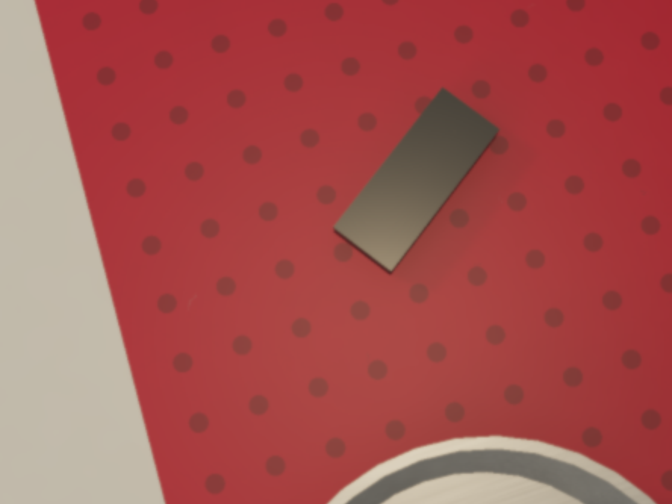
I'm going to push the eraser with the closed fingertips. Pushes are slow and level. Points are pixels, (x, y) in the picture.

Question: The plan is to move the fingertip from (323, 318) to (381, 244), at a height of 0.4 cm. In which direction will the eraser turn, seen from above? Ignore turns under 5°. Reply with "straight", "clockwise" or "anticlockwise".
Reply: straight
